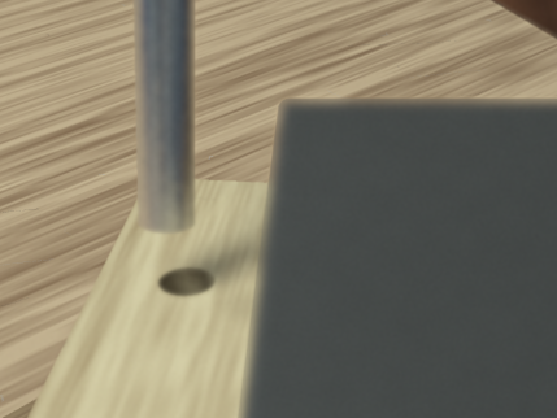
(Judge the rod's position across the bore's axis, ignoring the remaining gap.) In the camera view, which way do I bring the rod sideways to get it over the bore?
To the right

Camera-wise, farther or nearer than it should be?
Nearer

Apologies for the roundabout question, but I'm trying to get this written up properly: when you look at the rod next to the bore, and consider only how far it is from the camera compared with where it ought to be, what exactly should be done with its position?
Move it farther from the camera

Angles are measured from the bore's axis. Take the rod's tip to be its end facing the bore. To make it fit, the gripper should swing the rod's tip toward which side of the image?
Right

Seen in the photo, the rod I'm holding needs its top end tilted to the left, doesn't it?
Yes

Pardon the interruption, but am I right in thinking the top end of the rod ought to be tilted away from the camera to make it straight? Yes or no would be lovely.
No

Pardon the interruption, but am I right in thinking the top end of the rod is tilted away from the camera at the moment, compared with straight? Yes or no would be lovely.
Yes

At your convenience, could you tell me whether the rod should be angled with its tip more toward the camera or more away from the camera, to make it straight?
Away
